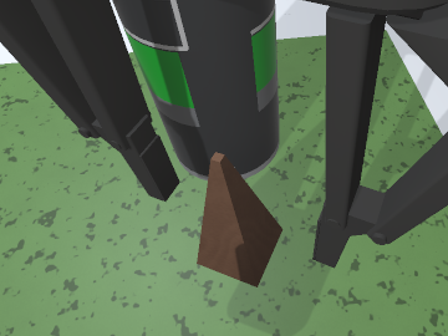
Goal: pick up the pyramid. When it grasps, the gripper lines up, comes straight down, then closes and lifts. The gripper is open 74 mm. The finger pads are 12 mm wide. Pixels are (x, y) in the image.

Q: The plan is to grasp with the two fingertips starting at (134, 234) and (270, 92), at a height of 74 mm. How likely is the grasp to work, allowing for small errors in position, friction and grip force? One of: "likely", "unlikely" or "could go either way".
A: could go either way
